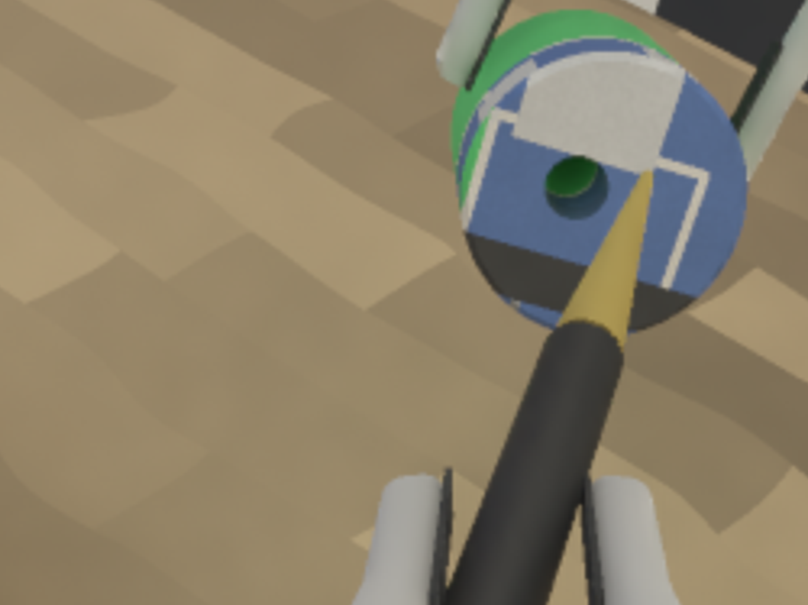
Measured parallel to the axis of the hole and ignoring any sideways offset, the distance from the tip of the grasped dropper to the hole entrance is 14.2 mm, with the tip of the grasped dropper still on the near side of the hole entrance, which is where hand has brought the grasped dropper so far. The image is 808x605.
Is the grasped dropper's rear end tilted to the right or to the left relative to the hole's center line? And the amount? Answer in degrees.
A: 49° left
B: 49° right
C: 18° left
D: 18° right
C
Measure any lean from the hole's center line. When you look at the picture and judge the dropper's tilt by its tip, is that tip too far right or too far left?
The tip is too far right.
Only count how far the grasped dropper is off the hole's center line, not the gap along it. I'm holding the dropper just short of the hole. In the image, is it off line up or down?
up
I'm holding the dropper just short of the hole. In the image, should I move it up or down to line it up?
down
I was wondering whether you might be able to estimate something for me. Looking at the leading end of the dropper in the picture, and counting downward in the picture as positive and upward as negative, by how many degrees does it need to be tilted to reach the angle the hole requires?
+16°
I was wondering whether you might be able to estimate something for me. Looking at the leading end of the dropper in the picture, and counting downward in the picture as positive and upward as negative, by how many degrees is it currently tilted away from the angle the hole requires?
-16°
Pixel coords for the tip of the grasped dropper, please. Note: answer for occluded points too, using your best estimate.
(647, 175)
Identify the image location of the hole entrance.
(576, 187)
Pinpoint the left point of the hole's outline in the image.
(544, 188)
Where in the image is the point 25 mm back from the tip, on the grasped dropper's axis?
(602, 302)
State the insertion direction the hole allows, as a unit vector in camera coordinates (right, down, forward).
[-0.08, -0.42, 0.90]
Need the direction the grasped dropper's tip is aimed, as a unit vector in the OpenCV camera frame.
[0.23, -0.64, 0.73]
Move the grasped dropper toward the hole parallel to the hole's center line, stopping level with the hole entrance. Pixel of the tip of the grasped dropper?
(629, 147)
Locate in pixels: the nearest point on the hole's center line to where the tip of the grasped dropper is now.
(590, 218)
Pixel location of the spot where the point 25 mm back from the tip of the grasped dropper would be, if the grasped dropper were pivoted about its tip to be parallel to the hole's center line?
(688, 237)
